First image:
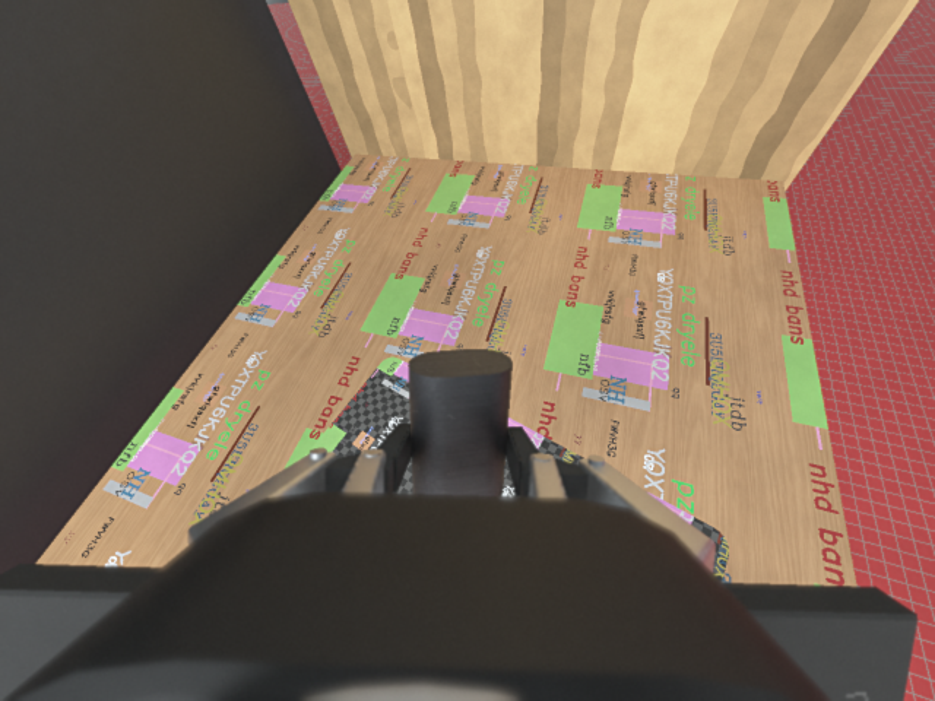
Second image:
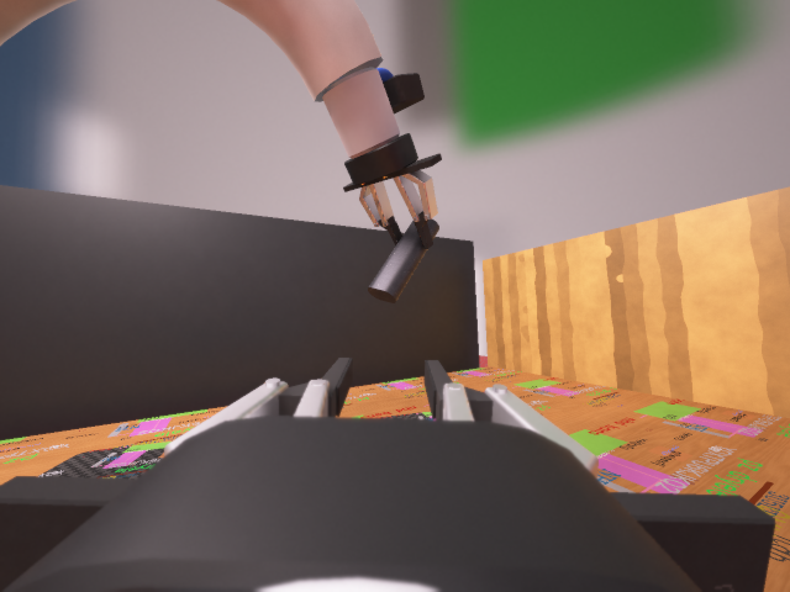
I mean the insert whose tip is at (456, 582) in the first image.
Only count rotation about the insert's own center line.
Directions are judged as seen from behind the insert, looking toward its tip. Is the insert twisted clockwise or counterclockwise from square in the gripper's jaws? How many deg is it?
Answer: counterclockwise, 14 degrees
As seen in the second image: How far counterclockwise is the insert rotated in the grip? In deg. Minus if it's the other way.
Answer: -14
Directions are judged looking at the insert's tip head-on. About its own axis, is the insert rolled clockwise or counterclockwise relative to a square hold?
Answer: clockwise
